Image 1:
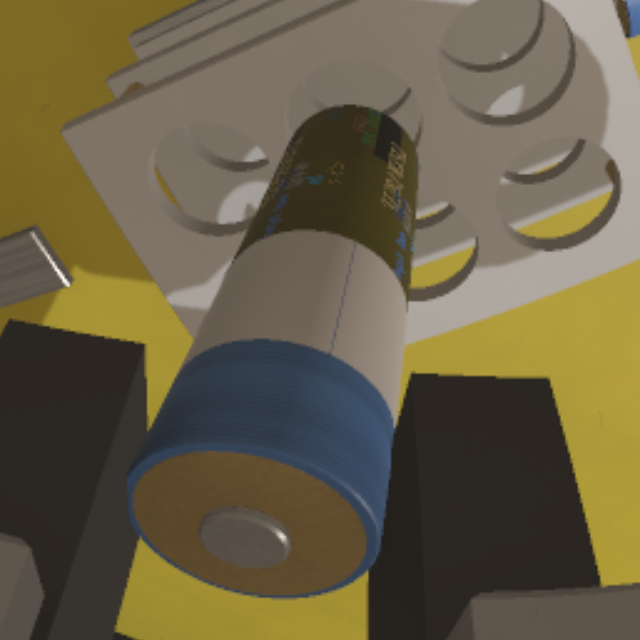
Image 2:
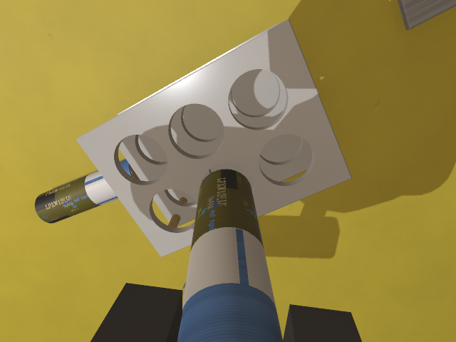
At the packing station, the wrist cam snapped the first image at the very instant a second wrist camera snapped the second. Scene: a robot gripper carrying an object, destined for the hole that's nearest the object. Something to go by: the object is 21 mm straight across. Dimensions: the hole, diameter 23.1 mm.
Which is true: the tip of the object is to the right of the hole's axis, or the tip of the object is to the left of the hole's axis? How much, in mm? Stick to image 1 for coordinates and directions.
Right, 0.4 mm

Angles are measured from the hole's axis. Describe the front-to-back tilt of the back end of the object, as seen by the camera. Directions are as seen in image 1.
Leaning toward the camera

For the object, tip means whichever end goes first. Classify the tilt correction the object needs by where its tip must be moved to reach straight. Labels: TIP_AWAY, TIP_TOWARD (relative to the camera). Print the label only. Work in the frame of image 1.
TIP_TOWARD

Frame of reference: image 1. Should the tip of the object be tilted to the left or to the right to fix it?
The tip should be tilted to the left.

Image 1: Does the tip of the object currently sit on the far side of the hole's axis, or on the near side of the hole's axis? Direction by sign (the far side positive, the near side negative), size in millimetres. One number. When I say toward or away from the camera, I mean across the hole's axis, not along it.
2.5
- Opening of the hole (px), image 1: [353, 125]
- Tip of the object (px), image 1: [352, 166]
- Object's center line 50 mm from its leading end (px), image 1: [293, 377]
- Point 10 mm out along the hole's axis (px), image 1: [350, 152]
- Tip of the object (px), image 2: [225, 192]
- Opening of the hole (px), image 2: [227, 187]
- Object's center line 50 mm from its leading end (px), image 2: [228, 292]
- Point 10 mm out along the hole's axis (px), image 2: [226, 198]
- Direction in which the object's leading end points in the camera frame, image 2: [-0.02, -0.41, 0.91]
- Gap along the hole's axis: 10.0 mm
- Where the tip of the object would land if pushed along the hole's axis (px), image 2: [226, 182]
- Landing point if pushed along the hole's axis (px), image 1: [354, 139]

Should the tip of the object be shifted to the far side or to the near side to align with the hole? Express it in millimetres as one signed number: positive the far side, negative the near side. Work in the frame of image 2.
2.5
